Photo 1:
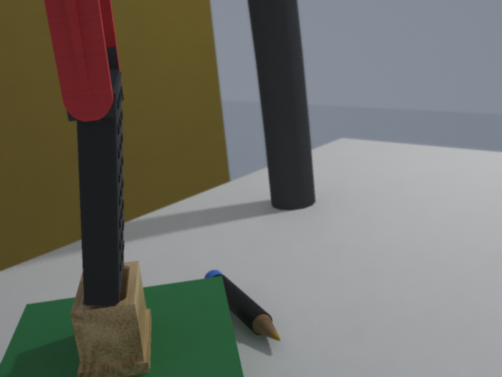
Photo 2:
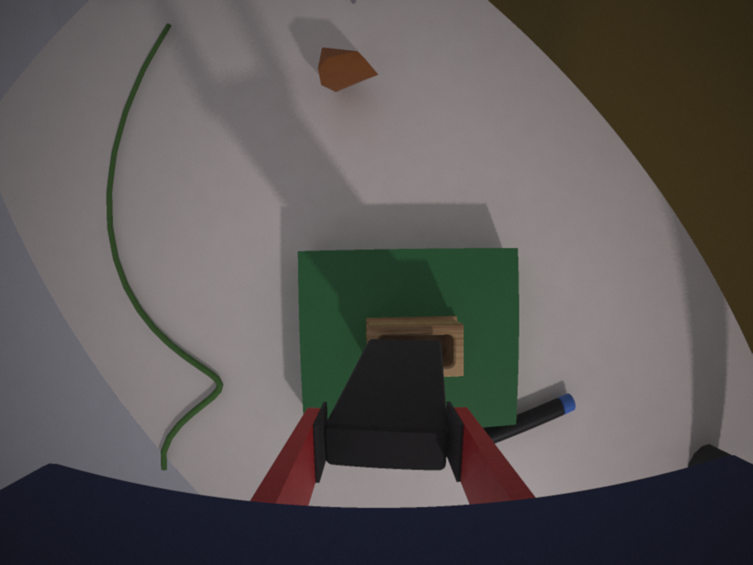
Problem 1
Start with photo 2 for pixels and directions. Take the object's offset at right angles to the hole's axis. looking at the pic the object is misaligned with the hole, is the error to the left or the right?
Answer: to the left

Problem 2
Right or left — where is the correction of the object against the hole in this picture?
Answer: Right

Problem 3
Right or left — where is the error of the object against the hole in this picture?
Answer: Left

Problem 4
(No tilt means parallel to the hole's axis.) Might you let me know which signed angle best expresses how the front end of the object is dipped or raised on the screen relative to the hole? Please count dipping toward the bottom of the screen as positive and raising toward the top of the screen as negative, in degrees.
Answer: -8°

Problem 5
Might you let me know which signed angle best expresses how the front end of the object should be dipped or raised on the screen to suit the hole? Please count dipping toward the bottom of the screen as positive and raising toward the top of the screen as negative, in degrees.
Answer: +8°

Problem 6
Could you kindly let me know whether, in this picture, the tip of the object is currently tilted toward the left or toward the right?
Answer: The tip is tilted toward the right.

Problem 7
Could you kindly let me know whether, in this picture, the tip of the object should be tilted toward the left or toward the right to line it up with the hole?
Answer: The tip should be tilted toward the left.

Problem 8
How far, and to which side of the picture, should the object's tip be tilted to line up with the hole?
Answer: 7° to the left
